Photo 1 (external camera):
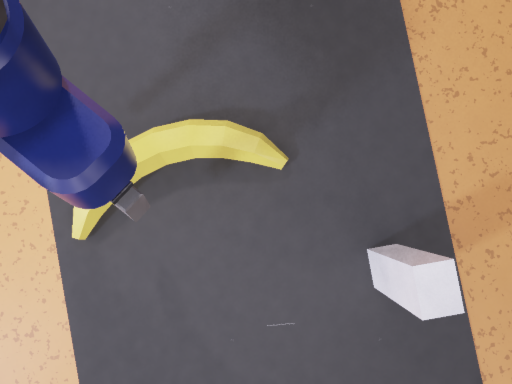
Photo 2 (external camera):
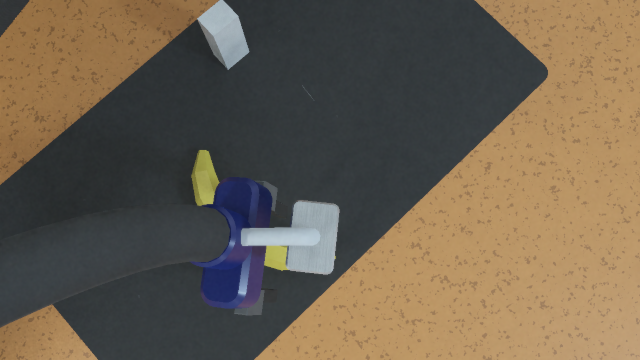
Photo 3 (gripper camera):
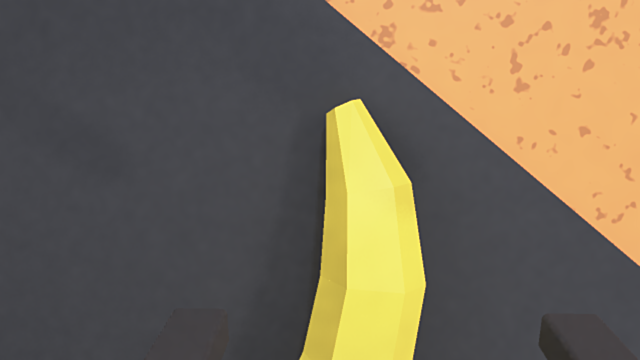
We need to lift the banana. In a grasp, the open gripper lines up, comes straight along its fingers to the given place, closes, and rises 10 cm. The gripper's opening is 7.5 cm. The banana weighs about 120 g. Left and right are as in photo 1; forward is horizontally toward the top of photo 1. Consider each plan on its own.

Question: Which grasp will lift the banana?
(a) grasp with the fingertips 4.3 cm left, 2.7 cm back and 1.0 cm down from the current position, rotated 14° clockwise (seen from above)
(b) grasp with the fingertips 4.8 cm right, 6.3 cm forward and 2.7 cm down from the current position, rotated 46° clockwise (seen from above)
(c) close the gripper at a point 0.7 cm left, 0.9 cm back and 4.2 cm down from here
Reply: (c)

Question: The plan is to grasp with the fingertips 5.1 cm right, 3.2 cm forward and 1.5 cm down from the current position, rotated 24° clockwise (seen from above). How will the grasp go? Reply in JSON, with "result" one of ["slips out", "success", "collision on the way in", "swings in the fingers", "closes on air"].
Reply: {"result": "closes on air"}

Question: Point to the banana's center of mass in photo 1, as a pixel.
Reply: (165, 159)
